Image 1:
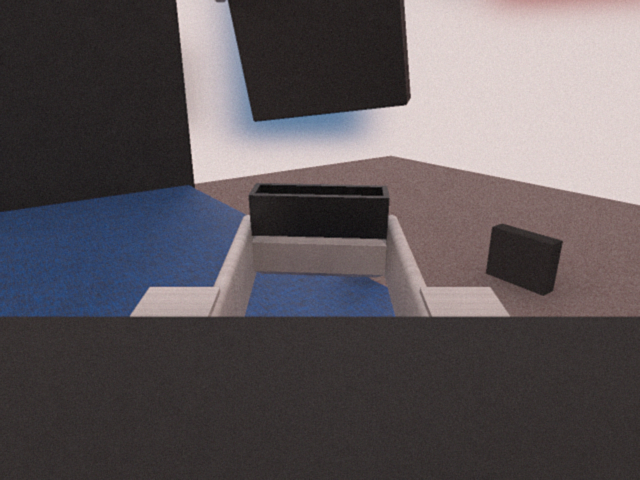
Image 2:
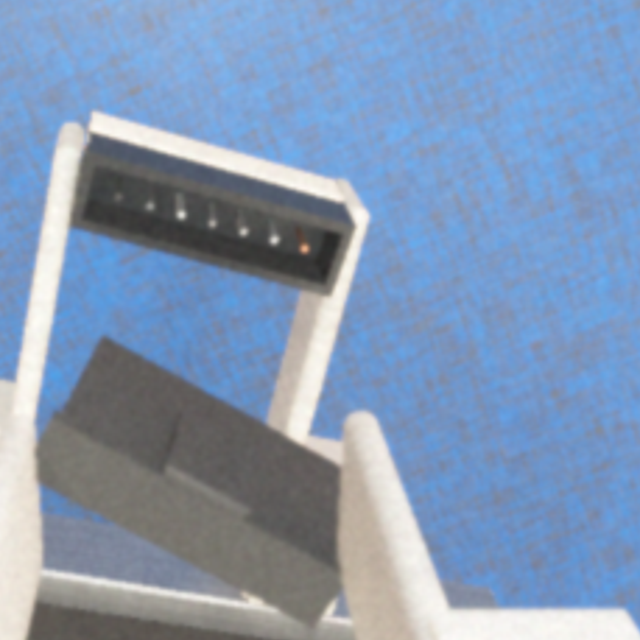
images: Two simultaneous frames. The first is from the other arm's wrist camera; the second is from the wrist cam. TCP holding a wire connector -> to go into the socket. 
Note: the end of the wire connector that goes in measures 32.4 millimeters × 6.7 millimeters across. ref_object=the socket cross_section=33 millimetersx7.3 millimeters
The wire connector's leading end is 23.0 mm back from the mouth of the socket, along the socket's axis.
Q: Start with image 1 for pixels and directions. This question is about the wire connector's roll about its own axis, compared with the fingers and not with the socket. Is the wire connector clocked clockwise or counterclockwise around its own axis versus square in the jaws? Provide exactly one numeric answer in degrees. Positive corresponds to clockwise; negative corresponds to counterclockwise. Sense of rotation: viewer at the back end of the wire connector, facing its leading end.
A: 29

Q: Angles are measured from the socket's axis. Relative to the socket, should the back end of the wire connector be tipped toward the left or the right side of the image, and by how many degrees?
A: Toward the right side, 9 degrees

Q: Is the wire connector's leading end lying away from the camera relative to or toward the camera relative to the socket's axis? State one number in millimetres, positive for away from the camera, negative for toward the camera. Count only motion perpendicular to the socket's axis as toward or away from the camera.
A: -16.6

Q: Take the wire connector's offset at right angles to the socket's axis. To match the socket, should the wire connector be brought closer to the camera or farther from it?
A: Farther

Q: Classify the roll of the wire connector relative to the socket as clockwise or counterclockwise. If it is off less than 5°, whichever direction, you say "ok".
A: clockwise

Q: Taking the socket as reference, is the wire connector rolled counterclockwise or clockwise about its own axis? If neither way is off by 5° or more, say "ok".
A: clockwise

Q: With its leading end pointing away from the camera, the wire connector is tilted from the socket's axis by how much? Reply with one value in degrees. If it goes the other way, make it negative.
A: 0
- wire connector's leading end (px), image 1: [330, 111]
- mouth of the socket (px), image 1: [319, 190]
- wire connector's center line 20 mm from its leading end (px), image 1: [315, 4]
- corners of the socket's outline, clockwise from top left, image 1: [260, 184], [382, 186], [383, 196], [254, 193]
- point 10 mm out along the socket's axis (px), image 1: [319, 152]
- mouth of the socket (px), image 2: [213, 226]
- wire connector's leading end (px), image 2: [211, 422]
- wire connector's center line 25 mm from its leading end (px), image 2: [187, 521]
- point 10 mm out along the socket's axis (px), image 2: [217, 251]
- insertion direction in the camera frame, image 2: [-0.04, -0.47, 0.88]
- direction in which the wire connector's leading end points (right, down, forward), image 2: [0.11, -0.43, 0.90]
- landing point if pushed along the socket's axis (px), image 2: [202, 348]
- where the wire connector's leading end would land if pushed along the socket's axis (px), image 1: [329, 213]

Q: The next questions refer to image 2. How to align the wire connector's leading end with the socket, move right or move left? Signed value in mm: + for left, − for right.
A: -3.6
